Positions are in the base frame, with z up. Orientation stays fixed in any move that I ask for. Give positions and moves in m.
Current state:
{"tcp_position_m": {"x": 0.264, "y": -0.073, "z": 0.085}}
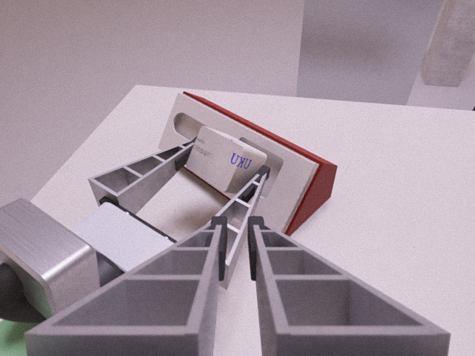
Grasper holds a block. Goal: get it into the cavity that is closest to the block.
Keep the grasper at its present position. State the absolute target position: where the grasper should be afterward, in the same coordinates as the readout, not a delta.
{"x": 0.264, "y": -0.073, "z": 0.085}
